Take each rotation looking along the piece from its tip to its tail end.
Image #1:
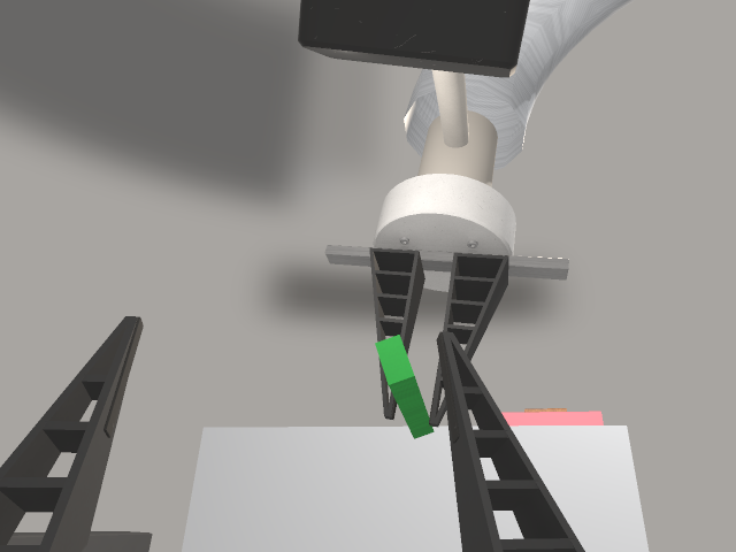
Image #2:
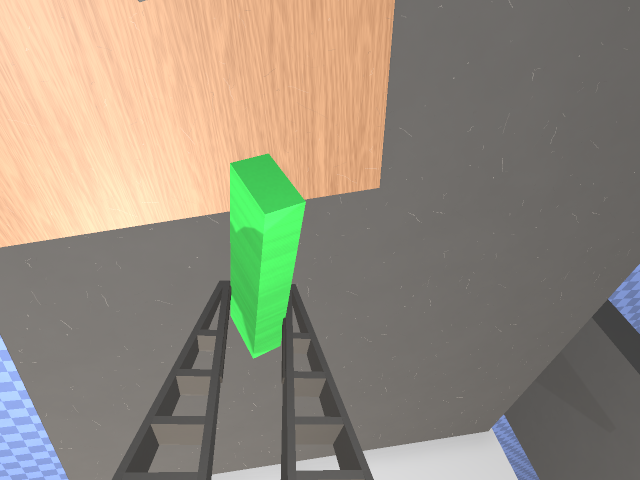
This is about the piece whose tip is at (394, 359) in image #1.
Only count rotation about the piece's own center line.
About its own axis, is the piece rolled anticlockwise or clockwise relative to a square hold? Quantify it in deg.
anticlockwise, 29°
